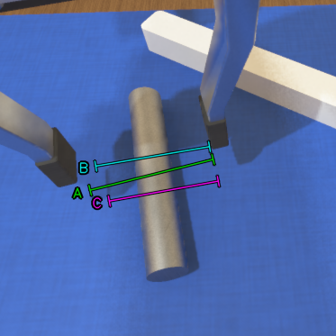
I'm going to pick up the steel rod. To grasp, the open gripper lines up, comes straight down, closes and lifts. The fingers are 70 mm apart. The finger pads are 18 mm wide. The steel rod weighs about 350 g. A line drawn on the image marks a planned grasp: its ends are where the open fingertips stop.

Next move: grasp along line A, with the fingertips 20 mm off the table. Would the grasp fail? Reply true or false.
true
